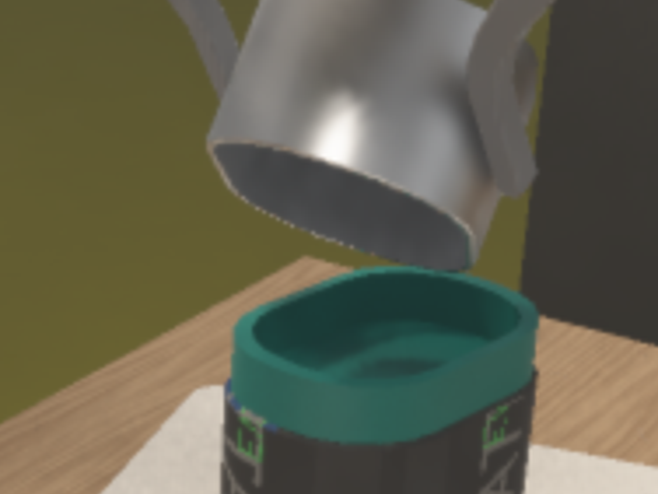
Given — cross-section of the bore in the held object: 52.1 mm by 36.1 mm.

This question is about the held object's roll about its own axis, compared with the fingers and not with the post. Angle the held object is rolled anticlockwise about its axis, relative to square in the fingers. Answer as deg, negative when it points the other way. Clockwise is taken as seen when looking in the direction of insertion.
26.6
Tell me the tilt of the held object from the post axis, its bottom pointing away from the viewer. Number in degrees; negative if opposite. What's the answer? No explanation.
-30.9
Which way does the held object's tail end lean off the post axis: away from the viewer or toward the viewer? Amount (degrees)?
Away, 30.9°
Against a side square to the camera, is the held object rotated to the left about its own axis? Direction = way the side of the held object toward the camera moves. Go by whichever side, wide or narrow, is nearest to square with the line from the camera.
Yes
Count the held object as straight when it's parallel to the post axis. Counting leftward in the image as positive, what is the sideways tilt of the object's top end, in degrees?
-15.8°
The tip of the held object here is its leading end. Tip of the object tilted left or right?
Left
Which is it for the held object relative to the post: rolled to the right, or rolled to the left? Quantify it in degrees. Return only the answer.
Right, 28.0°
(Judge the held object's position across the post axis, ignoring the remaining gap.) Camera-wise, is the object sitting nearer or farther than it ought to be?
nearer
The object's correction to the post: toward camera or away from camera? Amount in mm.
Away from camera, 9.0 mm.
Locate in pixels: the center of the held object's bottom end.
x=342, y=210
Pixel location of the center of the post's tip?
x=387, y=321
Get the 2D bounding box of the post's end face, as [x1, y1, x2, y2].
[234, 265, 537, 387]
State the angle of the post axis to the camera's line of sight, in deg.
67.4°
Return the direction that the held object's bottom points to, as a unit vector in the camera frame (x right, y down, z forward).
[-0.36, 0.93, -0.07]
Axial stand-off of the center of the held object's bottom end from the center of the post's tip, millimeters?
20.3 mm
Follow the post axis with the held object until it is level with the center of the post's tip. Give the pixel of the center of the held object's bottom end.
x=332, y=341
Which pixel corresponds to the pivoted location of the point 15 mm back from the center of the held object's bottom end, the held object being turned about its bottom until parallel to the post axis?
x=349, y=107
